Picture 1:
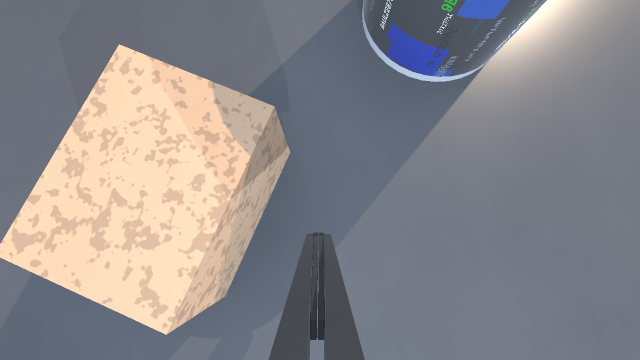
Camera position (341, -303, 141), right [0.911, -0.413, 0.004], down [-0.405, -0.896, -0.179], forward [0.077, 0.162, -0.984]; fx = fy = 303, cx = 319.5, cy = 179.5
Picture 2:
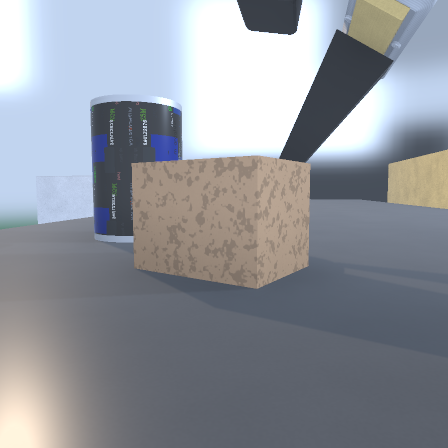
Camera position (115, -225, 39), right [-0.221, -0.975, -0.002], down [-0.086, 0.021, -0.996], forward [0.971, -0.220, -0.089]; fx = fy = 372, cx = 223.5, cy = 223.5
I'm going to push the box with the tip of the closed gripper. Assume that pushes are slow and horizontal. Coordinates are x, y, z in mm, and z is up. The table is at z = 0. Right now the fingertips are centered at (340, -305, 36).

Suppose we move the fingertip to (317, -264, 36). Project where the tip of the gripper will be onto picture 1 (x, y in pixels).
(211, 161)

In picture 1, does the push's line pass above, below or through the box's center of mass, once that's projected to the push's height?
Above it

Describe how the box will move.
It slides, and turns counterclockwise by about 20° (seen from above).

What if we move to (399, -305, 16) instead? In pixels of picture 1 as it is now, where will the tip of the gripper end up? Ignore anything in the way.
(447, 180)
